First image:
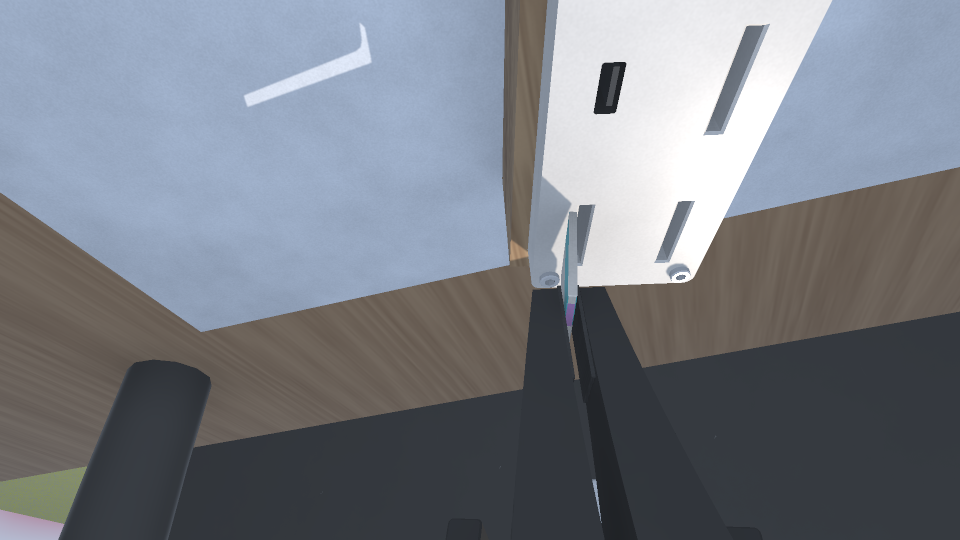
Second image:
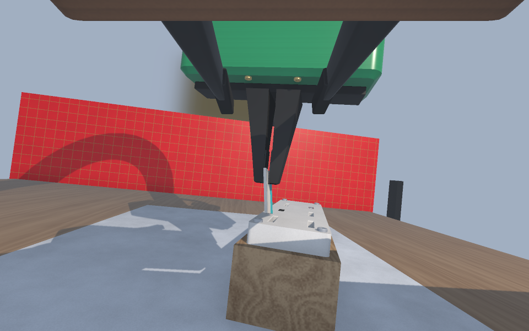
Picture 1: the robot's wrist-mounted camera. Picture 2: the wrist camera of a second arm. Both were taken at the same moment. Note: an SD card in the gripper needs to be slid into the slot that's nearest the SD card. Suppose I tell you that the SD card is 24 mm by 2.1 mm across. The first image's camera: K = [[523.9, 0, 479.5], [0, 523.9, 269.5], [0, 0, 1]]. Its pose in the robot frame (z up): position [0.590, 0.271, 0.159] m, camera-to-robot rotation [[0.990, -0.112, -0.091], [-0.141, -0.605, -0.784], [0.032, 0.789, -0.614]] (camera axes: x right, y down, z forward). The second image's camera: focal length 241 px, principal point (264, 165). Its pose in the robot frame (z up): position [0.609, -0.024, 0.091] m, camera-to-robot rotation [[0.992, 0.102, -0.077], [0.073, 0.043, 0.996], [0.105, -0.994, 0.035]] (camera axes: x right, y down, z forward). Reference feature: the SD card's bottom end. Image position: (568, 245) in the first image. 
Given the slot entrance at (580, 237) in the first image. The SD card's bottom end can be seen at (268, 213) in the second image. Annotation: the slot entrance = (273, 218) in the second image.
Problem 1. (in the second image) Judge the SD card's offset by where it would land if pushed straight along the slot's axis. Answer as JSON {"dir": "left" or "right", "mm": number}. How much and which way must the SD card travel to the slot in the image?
{"dir": "right", "mm": 4}
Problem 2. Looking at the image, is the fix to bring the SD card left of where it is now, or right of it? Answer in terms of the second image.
The fix is to bring it right.
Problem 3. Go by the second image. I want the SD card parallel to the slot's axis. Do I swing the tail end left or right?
Right
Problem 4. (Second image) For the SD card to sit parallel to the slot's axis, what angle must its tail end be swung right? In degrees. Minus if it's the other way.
+8
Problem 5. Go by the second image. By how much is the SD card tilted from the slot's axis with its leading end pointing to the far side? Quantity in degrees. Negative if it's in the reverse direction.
-10
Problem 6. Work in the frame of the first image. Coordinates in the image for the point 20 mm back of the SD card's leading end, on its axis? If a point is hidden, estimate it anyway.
(567, 295)
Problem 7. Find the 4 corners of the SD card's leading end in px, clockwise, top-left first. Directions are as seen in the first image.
(569, 211), (577, 211), (568, 275), (561, 275)
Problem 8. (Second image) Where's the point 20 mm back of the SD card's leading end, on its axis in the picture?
(268, 186)
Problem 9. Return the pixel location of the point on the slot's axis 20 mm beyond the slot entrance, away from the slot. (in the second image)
(276, 191)
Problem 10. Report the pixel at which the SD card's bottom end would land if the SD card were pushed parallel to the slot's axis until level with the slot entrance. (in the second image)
(268, 217)
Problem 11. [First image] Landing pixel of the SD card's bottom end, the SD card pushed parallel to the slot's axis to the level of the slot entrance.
(567, 237)
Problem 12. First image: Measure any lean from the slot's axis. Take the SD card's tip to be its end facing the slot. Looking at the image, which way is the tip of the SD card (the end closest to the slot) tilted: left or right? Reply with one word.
right
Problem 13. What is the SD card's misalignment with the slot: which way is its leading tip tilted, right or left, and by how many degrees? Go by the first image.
Right, 7 degrees
